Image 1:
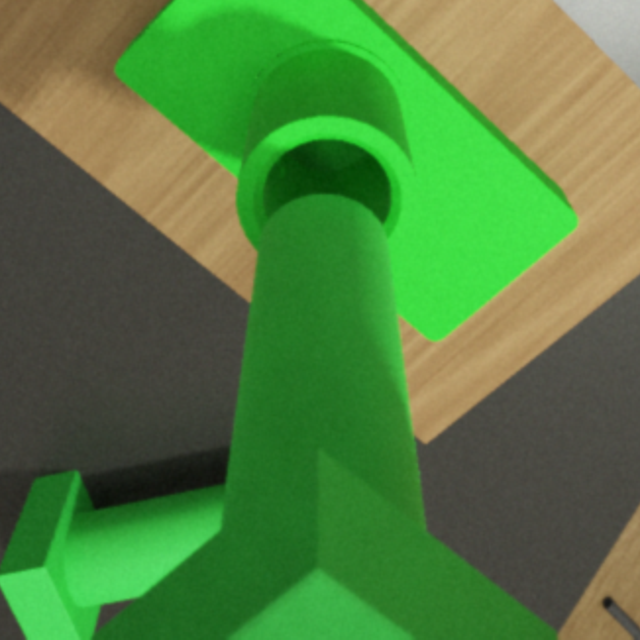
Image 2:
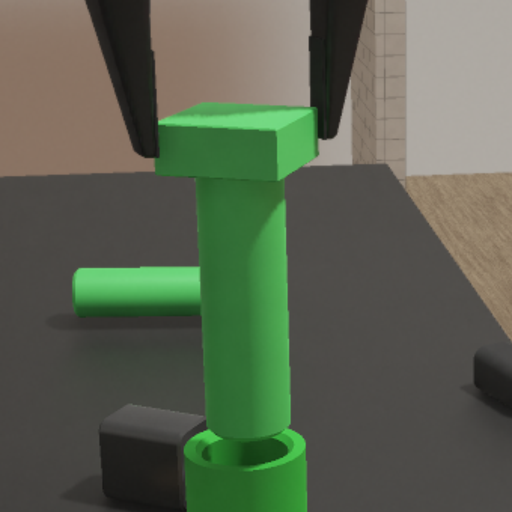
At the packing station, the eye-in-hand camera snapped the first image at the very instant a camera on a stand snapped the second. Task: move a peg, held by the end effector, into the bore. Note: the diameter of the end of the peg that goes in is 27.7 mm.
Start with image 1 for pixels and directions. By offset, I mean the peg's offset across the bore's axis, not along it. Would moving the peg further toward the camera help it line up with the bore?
Yes
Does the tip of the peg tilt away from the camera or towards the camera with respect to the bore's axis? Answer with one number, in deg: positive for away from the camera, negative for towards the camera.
0
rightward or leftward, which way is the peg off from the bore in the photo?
leftward
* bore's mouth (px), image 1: (327, 201)
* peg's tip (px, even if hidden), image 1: (323, 247)
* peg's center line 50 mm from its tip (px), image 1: (323, 410)
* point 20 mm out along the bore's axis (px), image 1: (327, 249)
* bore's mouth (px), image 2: (244, 446)
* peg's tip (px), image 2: (248, 427)
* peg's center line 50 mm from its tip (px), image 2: (243, 282)
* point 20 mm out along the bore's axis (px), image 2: (242, 390)
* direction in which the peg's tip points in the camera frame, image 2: [0.00, 0.96, 0.29]
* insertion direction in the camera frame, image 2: [0.00, 0.96, 0.29]
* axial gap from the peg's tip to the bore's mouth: 9.1 mm
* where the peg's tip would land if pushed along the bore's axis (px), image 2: (249, 453)
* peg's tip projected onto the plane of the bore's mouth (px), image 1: (323, 226)
